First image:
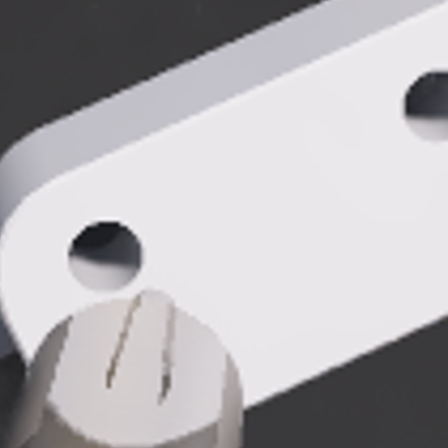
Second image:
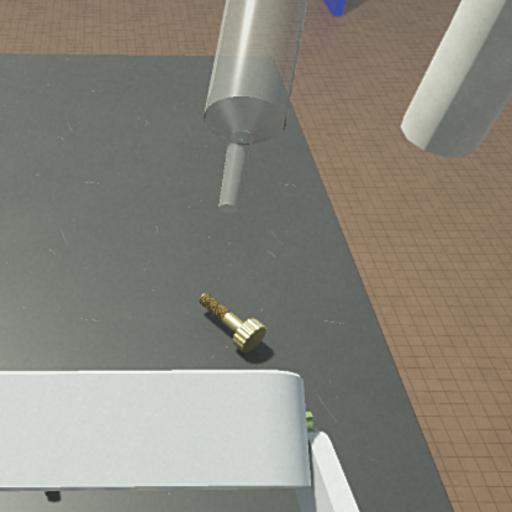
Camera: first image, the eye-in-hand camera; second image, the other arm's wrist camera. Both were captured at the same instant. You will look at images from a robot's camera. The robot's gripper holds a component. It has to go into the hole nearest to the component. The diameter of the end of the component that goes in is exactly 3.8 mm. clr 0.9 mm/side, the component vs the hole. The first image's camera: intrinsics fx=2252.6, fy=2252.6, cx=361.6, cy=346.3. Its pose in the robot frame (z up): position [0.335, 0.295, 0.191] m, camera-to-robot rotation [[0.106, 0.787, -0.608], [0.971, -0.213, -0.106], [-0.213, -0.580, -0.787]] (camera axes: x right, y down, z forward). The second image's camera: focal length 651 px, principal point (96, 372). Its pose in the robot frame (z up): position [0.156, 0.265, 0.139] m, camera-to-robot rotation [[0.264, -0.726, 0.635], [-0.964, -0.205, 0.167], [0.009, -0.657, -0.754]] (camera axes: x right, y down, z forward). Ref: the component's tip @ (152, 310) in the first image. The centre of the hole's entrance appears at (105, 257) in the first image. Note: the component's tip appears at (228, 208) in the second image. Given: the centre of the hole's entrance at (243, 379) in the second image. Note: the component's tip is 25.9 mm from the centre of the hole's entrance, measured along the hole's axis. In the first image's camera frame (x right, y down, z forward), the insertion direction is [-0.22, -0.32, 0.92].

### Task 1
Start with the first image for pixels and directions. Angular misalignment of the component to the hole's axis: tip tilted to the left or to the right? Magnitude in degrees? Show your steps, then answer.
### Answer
Tip at (152, 310)
10 mm back along its center line: (140, 369)
If it were straight, that would be at (175, 361)
The difference has a component of 34.9 px to the left
At about 16.6 px/mm, that's 34.9 / 16.6 = 2.1 mm
Its tail end leans asin(2.1 / 10) = 12° that way, so its tip points to the right
Final answer: 12° right
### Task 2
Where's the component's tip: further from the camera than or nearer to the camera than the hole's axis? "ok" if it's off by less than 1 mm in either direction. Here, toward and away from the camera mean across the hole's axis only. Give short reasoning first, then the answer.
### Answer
The first image: tip at (152, 310), hole at (105, 257)
The second image: tip at (228, 208), hole at (243, 379)
Let g be the gap along the axis, d the offset away from the first image's camera, and s the offset to the right in the first image
s ≈ 1.6 mm
In the first image it looks 4.3 mm out along the axis: 0.31 g + 0.95 d - 0.01 s = 4.3
In the second image it looks 26.2 mm out along the axis: 0.98 g - 0.18 d + 0.04 s = 26.2
Solving: g = 25.9 mm, d = -3.9 mm
Final answer: nearer
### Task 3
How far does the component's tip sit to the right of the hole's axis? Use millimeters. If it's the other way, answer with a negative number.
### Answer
+1.6
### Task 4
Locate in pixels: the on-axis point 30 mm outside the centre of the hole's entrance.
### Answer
(160, 391)
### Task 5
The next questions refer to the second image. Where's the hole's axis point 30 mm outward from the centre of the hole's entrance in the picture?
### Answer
(233, 195)
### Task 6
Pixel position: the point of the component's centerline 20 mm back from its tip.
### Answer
(249, 91)
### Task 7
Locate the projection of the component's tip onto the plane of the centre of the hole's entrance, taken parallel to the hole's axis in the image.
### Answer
(237, 374)
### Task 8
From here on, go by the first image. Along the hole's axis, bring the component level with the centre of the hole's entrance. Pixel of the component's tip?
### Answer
(106, 205)
